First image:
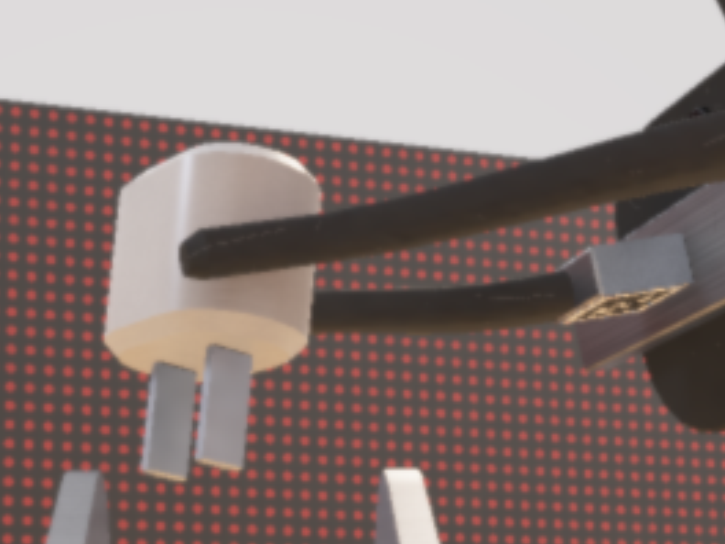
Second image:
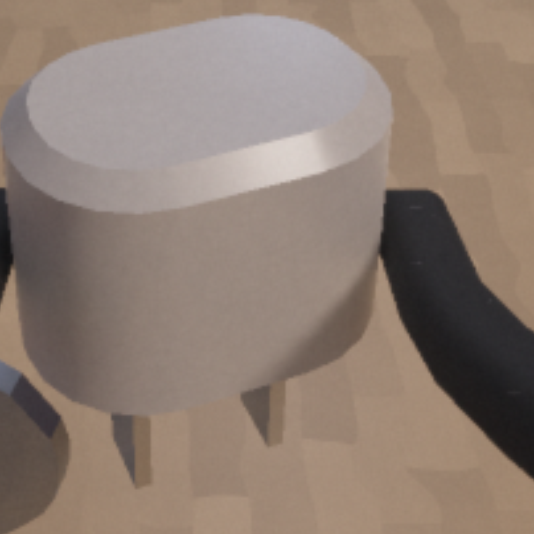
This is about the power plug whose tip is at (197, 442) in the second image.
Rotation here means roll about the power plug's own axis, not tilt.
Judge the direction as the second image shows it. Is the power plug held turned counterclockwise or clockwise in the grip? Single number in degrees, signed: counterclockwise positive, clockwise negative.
22.0
